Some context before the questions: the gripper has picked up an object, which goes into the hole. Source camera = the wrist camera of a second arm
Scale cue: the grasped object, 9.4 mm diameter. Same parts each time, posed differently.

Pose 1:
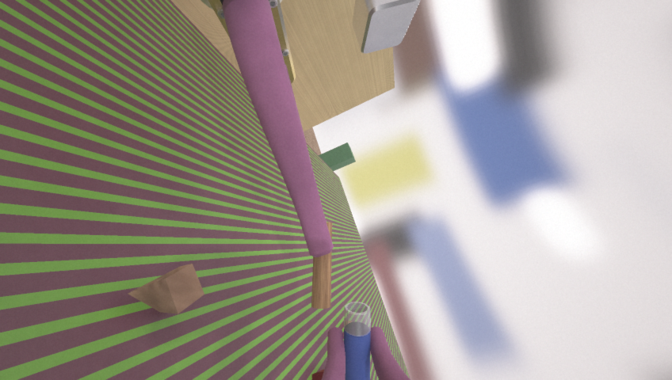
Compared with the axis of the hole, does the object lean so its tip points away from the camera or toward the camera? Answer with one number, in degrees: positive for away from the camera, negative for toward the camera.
-11.1

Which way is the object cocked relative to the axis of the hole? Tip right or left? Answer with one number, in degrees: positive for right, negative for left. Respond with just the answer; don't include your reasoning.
0.5

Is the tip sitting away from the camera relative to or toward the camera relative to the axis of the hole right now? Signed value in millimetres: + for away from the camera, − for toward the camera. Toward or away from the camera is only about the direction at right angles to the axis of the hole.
-2.8
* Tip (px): (321, 306)
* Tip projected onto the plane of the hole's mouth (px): (321, 309)

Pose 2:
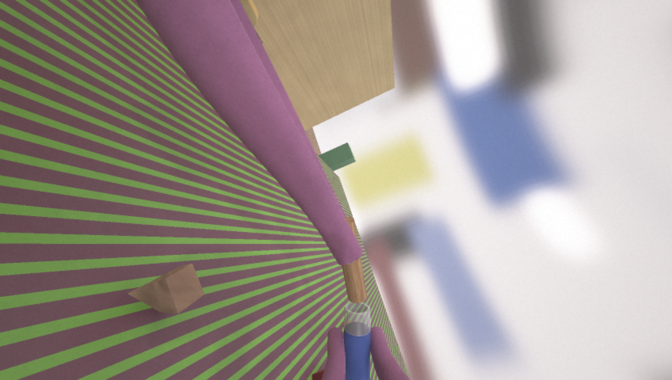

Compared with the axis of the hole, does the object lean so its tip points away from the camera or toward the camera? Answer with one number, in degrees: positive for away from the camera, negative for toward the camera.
18.8

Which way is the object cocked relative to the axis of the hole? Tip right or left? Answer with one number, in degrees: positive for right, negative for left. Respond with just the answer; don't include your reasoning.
9.0

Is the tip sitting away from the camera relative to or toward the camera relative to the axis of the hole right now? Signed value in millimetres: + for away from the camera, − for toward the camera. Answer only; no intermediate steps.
-1.4
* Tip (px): (357, 295)
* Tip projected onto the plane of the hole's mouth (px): (357, 308)

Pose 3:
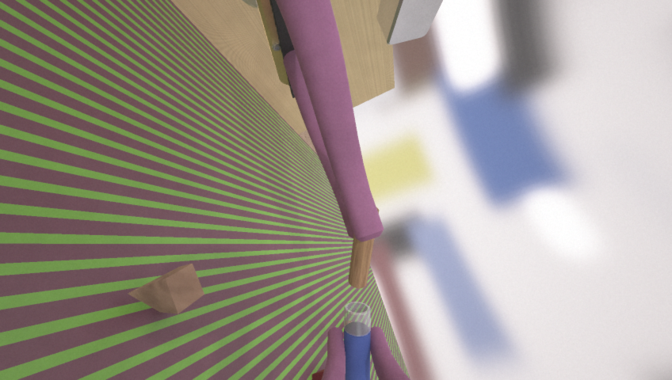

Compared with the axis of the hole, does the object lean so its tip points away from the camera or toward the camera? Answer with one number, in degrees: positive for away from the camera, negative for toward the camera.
23.3

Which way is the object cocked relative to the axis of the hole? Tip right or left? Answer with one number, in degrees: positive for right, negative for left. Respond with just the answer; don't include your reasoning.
-5.9

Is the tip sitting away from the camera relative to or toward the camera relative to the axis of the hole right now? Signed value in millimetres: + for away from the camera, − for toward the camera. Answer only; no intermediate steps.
0.3
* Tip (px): (357, 281)
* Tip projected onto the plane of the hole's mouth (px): (357, 307)

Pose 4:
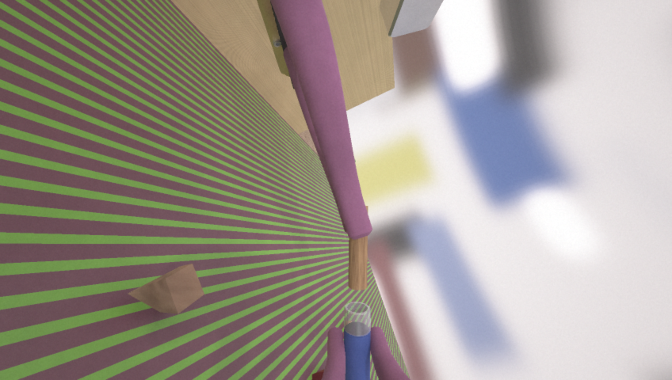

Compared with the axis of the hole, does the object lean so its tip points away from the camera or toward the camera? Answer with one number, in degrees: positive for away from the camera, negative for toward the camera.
0.0

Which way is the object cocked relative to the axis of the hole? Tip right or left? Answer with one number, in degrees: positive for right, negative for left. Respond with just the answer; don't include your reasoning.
0.0

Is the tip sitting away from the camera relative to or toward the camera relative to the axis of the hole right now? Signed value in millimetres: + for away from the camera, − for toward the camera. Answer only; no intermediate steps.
0.0
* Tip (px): (357, 286)
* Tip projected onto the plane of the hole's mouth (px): (357, 307)

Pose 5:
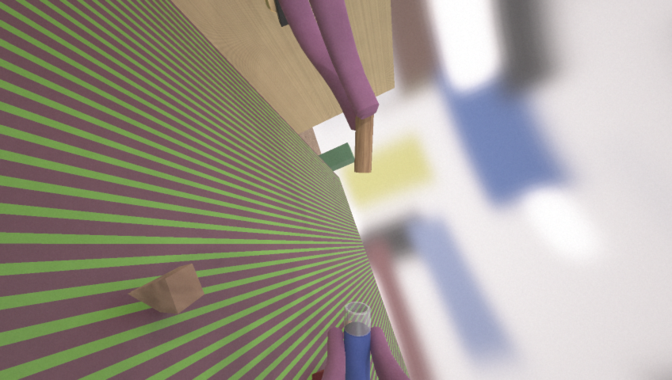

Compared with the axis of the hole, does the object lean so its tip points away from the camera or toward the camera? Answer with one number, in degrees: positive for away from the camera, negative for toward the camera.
15.4

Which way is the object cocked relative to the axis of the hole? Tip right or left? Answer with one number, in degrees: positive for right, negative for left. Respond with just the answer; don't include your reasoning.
-1.3

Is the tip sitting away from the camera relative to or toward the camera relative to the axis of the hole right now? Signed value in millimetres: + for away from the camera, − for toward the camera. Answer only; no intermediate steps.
8.6
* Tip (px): (362, 171)
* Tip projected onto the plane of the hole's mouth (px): (361, 299)

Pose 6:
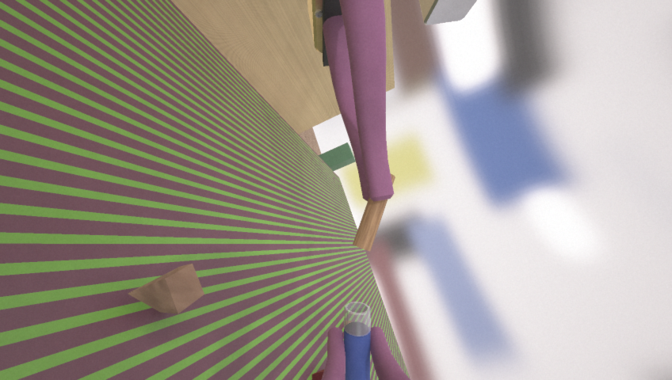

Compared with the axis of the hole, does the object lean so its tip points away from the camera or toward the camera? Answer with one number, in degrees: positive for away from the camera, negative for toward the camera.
-9.5

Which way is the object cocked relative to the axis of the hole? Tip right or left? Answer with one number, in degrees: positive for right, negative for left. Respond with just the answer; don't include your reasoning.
-18.6

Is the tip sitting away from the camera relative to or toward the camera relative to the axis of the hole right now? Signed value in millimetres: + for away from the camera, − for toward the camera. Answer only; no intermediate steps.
-0.2
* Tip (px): (361, 247)
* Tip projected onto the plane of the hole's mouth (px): (360, 307)

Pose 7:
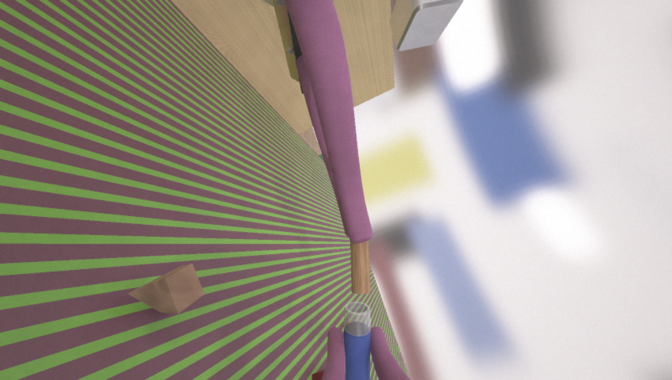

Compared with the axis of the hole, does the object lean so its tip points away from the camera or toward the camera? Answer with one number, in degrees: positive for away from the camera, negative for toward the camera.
-10.2

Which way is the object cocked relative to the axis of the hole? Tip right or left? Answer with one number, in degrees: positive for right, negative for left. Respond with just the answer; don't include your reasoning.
2.9

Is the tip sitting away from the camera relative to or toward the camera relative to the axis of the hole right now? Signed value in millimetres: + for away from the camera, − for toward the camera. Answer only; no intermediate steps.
0.3
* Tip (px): (361, 291)
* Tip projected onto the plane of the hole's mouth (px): (360, 307)
